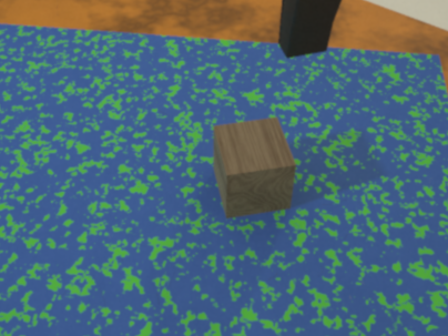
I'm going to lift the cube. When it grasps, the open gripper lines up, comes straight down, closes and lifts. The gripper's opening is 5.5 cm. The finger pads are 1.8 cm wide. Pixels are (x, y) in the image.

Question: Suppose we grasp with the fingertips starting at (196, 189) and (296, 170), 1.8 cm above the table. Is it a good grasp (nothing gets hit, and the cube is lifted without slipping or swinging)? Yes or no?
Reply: Yes
